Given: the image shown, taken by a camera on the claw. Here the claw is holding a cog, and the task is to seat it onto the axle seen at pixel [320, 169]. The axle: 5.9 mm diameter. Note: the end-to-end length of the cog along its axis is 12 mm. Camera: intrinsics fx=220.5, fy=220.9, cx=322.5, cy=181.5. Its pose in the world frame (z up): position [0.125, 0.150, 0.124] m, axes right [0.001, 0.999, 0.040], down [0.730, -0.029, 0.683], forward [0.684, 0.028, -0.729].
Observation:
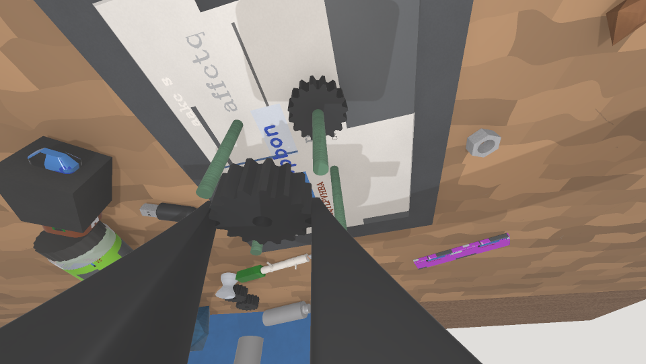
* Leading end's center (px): (267, 190)
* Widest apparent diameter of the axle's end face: 16 px
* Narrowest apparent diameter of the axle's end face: 12 px
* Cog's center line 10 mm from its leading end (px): (263, 215)
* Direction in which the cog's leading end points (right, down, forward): [-0.03, -0.75, 0.66]
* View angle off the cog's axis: 52°
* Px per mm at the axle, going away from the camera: 2.1
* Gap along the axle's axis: 8 mm
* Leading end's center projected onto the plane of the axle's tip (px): (270, 175)
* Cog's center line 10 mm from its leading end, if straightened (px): (263, 213)
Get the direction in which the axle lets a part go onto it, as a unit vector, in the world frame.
[0.00, 0.00, -1.00]
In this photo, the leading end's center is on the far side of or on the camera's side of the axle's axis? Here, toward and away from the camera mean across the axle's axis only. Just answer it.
Far side
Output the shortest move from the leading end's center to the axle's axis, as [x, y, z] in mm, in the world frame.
[-2.1, 18.6, 0.0]
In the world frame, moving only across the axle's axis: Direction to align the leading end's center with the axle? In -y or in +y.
+y
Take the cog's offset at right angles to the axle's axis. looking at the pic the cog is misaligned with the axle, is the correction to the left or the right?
to the right
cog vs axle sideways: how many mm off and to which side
18 mm, left
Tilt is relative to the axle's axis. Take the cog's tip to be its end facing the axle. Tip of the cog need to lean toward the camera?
No
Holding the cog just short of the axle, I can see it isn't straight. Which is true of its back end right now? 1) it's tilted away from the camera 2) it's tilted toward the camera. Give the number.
1
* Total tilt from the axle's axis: 5°
